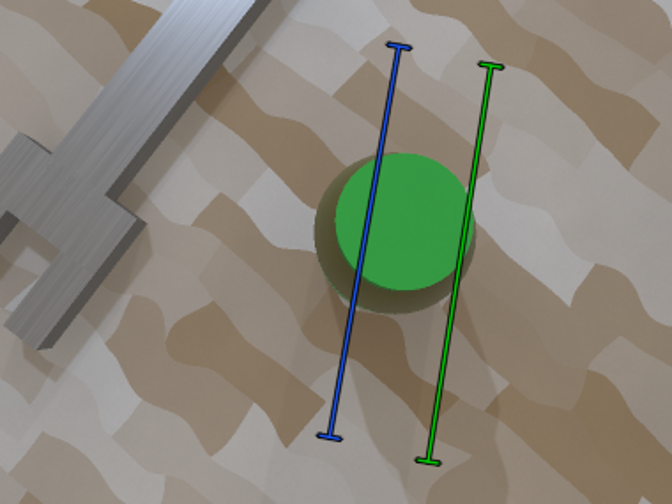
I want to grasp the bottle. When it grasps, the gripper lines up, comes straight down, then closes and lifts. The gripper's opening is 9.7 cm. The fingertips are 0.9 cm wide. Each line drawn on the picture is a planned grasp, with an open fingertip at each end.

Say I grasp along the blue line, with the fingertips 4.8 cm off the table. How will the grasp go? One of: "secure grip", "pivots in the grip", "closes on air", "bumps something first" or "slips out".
secure grip
